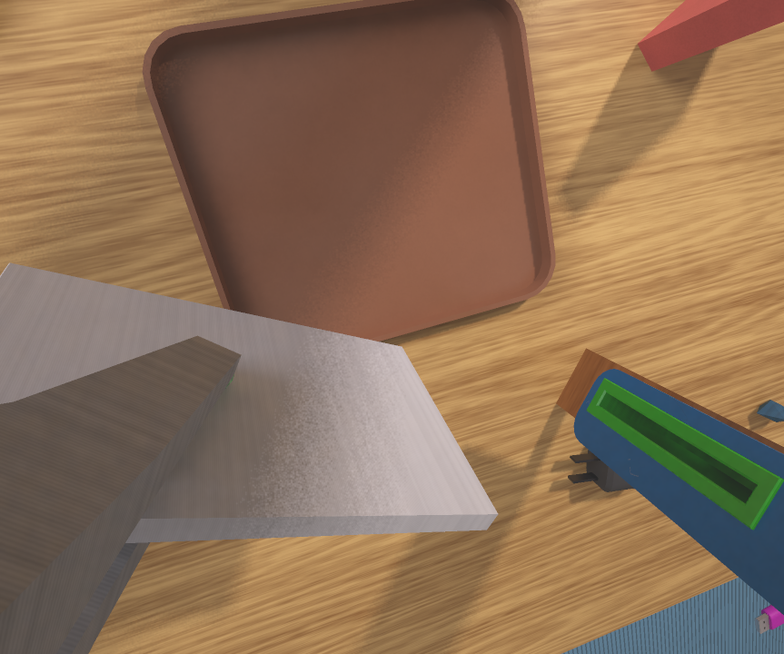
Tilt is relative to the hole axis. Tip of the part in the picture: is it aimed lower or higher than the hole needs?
higher
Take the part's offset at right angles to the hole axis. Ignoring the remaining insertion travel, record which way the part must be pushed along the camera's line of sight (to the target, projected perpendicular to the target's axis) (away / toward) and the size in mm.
Toward, 2.4 mm
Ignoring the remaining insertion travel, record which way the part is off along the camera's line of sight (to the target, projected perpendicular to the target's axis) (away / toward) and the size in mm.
Away, 2.4 mm
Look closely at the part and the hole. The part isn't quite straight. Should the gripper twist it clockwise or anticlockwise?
anticlockwise
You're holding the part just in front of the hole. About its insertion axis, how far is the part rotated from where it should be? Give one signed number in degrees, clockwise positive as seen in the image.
+14°
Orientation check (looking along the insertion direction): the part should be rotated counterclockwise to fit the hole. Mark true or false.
True
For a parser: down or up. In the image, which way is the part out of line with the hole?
down
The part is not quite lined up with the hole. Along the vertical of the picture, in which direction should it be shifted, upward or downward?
Upward
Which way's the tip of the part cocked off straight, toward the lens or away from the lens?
Away
